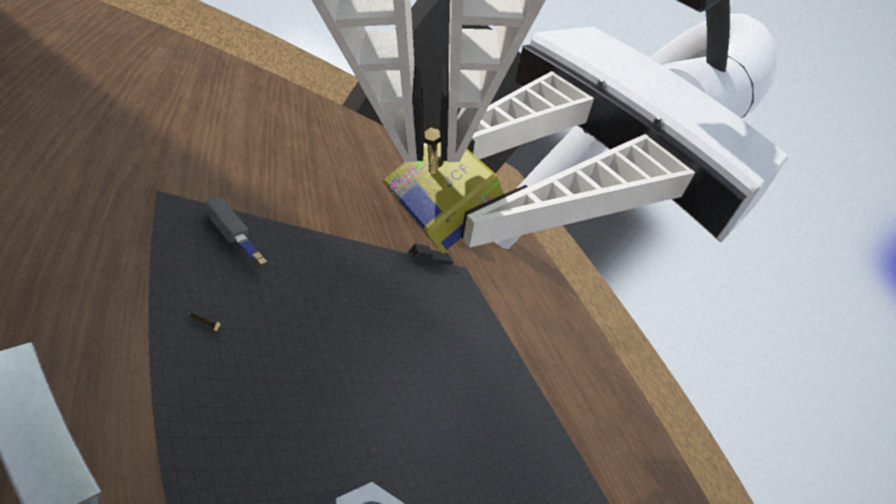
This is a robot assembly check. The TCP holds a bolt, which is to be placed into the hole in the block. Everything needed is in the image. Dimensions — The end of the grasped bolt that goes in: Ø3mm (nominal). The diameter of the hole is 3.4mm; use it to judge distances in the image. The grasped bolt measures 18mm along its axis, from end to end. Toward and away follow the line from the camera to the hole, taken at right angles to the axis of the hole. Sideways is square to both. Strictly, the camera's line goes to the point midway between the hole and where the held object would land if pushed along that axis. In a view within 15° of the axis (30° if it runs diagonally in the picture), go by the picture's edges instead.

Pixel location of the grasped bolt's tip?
(433, 170)

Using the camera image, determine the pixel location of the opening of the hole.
(437, 162)

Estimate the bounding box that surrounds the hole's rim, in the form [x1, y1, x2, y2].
[432, 158, 442, 166]

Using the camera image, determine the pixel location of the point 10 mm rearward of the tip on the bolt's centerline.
(432, 151)

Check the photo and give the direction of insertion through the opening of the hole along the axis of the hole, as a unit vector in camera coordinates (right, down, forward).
[0.28, 0.39, 0.88]

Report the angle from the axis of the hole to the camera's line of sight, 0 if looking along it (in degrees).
40

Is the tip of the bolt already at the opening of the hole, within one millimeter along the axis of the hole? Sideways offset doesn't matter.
yes

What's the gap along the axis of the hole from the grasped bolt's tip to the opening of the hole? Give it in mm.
0.6 mm

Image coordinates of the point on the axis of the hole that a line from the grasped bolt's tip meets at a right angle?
(436, 161)

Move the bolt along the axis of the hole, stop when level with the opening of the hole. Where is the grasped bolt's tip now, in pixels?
(433, 171)

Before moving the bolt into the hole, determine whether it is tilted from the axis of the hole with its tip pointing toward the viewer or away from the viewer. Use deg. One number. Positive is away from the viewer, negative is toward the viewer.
8

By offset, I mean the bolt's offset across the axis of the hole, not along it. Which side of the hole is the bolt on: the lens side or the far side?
the lens side
